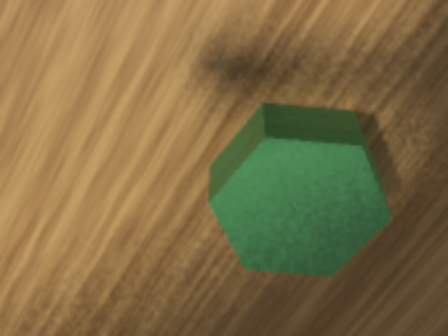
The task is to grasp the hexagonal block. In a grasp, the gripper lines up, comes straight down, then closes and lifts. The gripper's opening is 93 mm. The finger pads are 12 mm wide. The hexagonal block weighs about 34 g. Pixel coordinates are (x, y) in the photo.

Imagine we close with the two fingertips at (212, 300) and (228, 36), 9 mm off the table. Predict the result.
It slips out as the fingers close.
